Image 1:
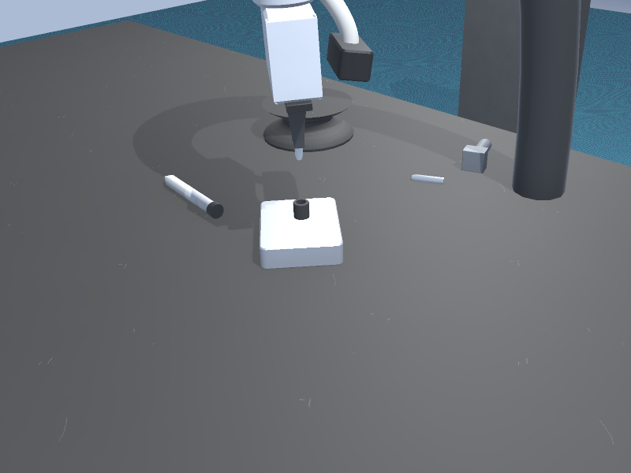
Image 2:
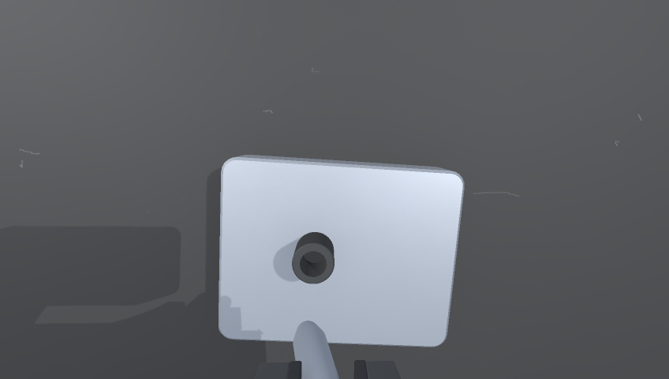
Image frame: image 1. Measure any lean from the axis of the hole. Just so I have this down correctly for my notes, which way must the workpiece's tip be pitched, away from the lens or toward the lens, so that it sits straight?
Toward
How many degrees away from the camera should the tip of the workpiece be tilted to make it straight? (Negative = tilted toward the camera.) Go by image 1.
-10.7°
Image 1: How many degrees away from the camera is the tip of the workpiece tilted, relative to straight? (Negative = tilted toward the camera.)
10.7°
